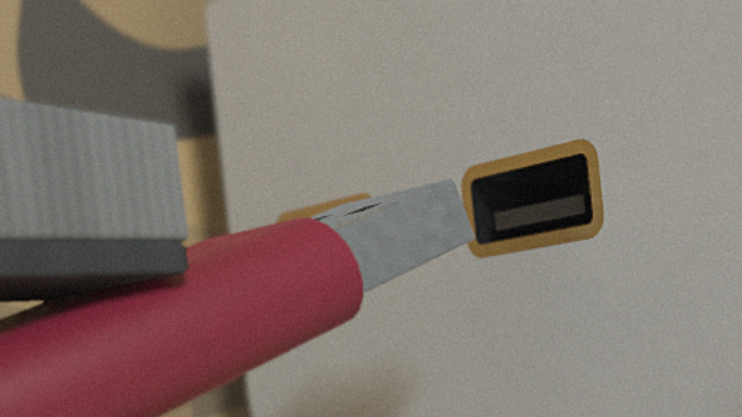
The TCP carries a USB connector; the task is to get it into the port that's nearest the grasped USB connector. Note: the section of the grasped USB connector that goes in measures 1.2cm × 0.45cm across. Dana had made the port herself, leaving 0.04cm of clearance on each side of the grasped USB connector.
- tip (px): (408, 220)
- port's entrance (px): (529, 200)
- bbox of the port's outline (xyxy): [469, 151, 594, 246]
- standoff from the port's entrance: 7.9 mm
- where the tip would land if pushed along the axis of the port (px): (491, 223)
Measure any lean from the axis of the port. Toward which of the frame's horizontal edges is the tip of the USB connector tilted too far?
Toward the top edge
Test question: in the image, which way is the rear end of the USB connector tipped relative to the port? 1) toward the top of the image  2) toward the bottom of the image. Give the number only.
2
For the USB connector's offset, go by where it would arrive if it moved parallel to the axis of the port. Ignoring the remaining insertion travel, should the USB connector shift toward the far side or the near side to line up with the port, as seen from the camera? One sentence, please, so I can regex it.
It should shift toward the near side.
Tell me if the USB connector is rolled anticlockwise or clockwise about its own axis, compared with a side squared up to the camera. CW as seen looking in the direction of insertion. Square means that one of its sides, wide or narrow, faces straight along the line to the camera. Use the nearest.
clockwise
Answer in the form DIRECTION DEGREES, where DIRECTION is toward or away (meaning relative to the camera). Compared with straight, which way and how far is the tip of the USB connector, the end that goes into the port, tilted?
away 6
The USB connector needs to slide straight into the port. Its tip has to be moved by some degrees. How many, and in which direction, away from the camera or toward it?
6 degrees, toward the camera.
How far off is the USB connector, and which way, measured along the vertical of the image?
1.8 mm toward the bottom
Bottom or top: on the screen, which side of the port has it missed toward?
bottom
